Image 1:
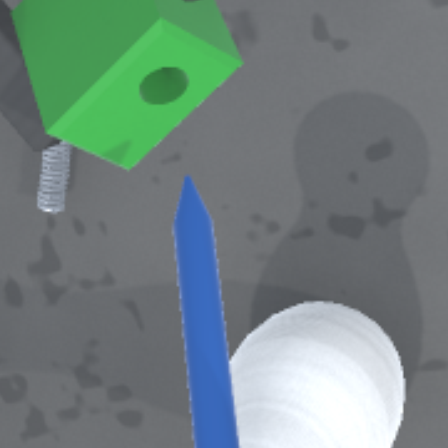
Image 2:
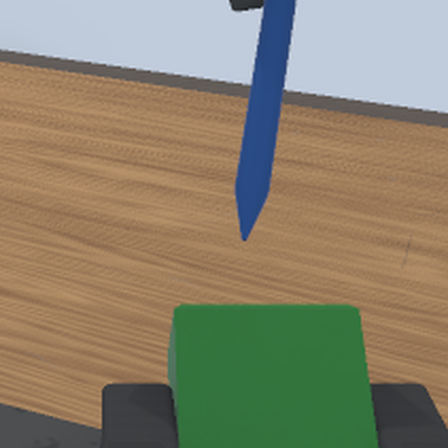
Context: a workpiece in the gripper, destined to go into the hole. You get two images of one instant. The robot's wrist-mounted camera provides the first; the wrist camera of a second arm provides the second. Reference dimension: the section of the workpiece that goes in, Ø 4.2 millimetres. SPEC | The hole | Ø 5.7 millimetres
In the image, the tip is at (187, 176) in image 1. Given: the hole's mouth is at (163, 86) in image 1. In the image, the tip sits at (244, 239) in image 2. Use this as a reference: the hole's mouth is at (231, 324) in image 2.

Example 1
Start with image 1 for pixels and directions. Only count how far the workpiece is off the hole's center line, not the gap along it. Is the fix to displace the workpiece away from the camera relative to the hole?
No
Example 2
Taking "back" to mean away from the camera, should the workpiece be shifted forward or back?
forward
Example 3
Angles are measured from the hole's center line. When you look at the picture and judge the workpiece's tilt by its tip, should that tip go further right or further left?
The tip should go further left.
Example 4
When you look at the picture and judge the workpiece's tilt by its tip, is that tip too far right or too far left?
The tip is too far right.
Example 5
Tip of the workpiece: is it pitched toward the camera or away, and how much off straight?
Toward, 3°
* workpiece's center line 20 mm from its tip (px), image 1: (205, 340)
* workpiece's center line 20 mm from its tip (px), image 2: (266, 94)
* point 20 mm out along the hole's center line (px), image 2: (219, 166)
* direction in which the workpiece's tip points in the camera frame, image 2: [-0.20, 0.84, -0.50]
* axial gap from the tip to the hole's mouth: 11 mm
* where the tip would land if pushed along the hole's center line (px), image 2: (251, 330)
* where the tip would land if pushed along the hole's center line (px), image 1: (160, 105)
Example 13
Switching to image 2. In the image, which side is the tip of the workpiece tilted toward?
Left
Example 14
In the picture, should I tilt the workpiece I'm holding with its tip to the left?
No
